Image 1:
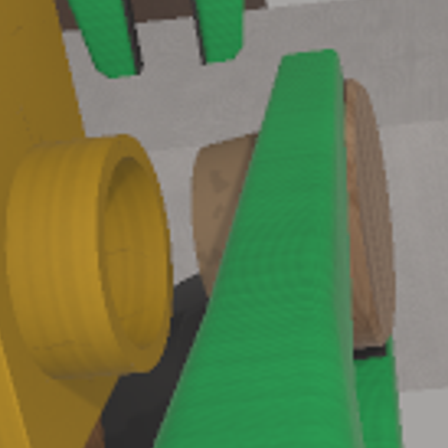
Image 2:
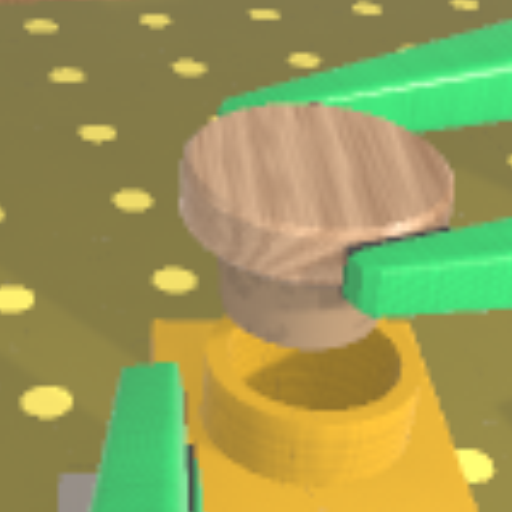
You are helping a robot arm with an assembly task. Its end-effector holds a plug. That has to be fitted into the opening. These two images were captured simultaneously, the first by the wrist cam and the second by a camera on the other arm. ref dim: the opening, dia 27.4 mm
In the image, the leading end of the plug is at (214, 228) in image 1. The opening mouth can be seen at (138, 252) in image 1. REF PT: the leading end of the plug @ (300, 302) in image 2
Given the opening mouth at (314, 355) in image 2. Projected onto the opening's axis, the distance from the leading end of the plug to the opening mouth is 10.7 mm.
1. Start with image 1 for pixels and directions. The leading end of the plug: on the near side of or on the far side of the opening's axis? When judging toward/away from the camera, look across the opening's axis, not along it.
far side
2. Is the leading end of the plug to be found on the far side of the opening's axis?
yes
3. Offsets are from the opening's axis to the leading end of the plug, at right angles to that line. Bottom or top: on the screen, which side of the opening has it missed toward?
top
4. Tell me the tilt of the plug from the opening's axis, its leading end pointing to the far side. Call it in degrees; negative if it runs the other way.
0
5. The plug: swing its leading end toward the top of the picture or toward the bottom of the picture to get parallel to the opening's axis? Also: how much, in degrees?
0 degrees
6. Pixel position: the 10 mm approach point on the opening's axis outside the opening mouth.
(206, 245)
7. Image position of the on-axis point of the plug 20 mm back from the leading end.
(351, 213)
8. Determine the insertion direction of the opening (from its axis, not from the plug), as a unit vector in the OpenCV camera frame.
[-0.99, 0.10, 0.09]
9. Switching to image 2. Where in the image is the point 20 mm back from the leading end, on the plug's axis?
(316, 183)
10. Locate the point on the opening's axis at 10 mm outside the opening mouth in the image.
(321, 302)
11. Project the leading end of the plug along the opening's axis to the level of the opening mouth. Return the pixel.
(292, 359)
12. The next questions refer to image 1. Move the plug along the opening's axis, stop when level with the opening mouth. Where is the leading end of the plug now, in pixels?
(142, 235)
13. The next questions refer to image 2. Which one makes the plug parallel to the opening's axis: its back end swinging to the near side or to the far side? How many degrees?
0 degrees
